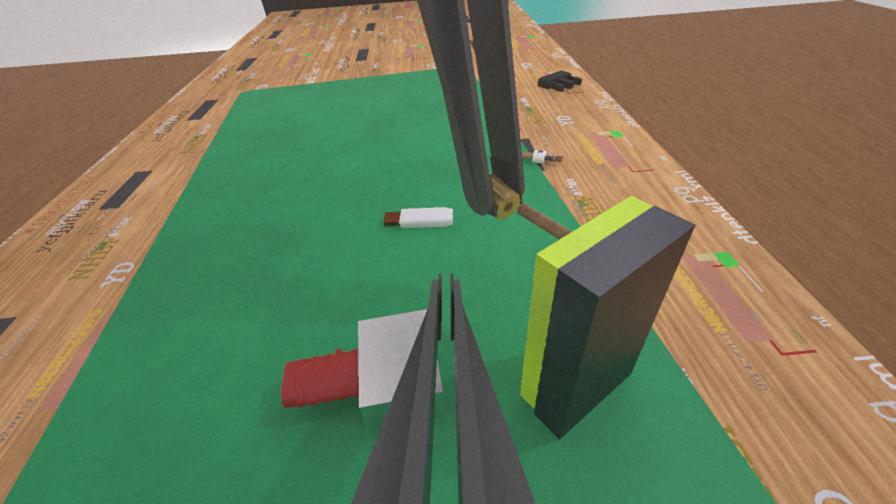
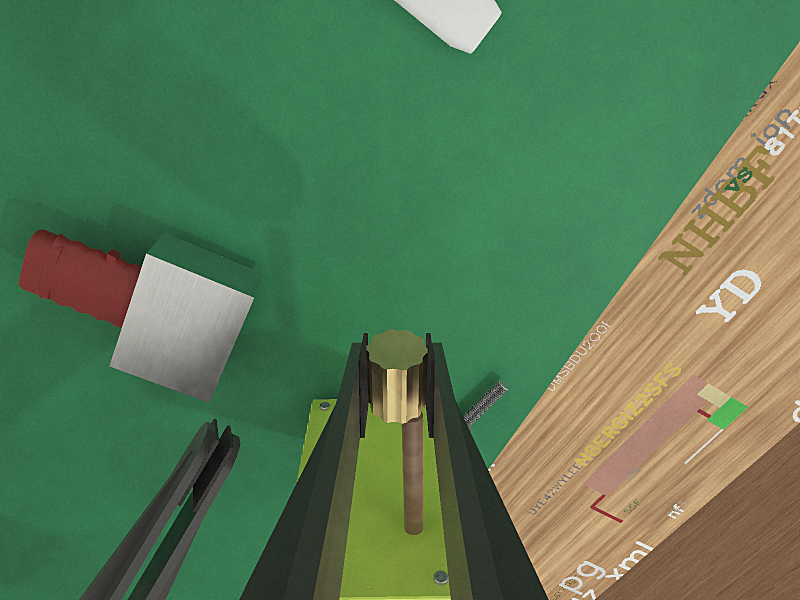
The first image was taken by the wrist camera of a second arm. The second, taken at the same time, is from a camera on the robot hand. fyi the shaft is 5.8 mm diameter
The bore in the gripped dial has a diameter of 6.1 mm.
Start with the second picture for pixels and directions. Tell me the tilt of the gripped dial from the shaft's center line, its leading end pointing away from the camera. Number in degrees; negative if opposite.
10
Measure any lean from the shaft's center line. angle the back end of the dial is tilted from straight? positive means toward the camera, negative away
+10°
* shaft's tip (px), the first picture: (520,208)
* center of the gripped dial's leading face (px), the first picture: (508,207)
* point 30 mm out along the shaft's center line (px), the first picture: (478,182)
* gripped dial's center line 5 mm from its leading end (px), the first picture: (501,201)
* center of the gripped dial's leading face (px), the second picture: (397,401)
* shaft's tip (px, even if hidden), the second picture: (412,413)
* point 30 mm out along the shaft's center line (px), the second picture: (411,313)
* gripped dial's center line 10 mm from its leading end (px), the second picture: (397,374)
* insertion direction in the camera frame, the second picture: [0.02, 0.88, 0.47]
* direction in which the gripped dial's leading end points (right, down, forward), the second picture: [0.00, 0.79, 0.61]
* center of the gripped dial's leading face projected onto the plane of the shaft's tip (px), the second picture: (397,413)
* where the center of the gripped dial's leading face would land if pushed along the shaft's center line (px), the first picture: (514,211)
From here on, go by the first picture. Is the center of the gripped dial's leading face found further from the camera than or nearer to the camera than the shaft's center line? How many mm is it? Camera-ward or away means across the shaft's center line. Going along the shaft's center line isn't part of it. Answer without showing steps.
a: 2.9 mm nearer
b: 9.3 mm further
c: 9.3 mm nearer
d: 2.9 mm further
a
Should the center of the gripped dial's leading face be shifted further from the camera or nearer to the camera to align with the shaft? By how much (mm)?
2.9 mm further
